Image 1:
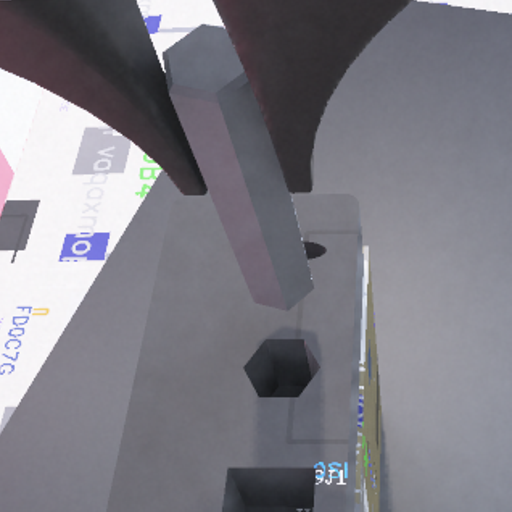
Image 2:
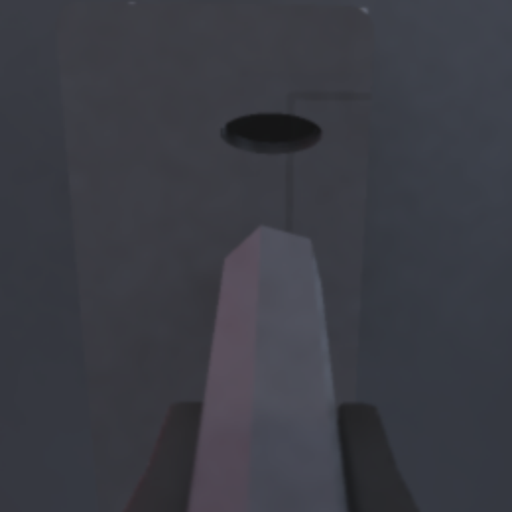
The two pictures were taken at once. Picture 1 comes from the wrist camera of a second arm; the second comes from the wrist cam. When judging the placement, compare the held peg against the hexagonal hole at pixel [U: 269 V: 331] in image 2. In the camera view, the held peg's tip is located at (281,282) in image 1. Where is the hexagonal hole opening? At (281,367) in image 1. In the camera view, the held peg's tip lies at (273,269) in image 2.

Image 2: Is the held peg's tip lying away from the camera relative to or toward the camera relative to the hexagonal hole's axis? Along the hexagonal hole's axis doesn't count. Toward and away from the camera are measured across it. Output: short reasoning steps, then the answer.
Image 2: tip at (273,269), hexagonal hole at (269,331)
Image 1: tip at (281,282), hexagonal hole at (281,367)
Let g be the gap along the axis, d the offset away from image 2's camera, and s the offset to the right in image 2
s ≈ 0.5 mm
In image 2 it looks -9.6 mm out along the axis: 0.32 g + 0.95 d = -9.6
In image 1 it looks 17.9 mm out along the axis: 0.54 g - 0.8 d - 0.26 s = 17.9
Solving: g = 12.3 mm, d = -14.2 mm
Answer: toward

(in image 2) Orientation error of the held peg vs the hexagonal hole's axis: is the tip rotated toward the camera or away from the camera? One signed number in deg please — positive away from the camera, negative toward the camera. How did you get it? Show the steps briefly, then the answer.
Tip at (273,269)
50 mm back along its center line: (271,472)
If it were straight, that would be at (272,398)
The difference has a component of 77.5 px away from the camera
At about 9.29 px/mm, that's 77.5 / 9.29 = 8.3 mm
Its back end leans asin(8.3 / 50) = 10° that way, so its tip points toward the camera
Answer: -10

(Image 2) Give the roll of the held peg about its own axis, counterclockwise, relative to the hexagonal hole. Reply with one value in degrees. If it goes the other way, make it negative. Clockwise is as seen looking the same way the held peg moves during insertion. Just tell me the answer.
-16

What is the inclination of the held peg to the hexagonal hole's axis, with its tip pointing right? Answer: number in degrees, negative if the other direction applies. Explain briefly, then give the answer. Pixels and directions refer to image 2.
Tip at (273,269)
50 mm back along its center line: (271,472)
If it were straight, that would be at (272,398)
The difference has a component of 0.1 px right
At about 10.34 px/mm, that's 0.1 / 10.34 = 0.0 mm
Its back end leans asin(0.0 / 50) = 0° that way
Answer: 0
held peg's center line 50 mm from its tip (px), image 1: (234,138)
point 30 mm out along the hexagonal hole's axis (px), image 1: (259,285)
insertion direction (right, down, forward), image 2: [-0.01, -0.37, 0.93]
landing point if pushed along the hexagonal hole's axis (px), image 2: (273,251)
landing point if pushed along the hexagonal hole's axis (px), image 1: (289,314)

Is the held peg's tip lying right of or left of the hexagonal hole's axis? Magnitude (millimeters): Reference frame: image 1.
right, 4.5 mm

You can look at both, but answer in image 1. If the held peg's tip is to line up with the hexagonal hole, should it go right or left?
left
